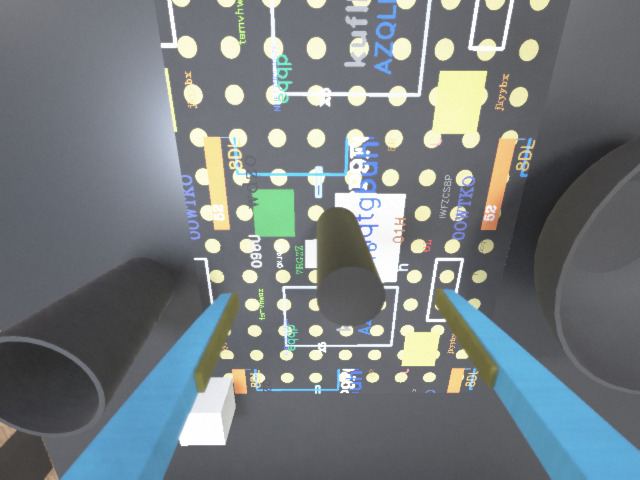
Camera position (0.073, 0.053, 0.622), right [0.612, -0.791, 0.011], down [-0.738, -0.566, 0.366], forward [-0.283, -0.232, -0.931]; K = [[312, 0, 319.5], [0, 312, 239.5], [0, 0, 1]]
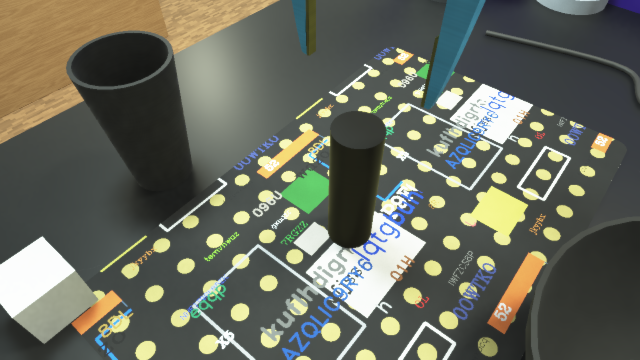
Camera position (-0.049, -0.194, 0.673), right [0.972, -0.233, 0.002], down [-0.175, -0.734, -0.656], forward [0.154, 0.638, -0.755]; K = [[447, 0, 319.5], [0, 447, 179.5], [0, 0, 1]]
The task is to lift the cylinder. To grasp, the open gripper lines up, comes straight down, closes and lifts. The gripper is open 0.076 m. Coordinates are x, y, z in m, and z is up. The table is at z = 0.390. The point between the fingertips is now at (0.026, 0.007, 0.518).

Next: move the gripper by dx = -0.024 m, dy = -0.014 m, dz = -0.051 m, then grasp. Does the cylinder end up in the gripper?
No

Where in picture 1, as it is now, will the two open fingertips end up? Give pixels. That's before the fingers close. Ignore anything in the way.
(257, 291) and (389, 289)

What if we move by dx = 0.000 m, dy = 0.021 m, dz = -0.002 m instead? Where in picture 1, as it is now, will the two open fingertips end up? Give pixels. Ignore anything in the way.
(192, 267) and (393, 263)

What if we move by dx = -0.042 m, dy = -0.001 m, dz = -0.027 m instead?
(207, 327) and (357, 324)

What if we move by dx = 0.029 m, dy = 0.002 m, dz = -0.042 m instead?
(287, 207) and (443, 205)

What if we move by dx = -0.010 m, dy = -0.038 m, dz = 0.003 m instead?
(301, 367) and (484, 363)

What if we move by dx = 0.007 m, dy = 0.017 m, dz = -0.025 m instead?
(228, 237) and (400, 234)

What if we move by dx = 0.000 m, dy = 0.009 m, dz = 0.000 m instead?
(217, 286) and (417, 282)

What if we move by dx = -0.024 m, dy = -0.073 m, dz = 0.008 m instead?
(346, 431) and (518, 428)
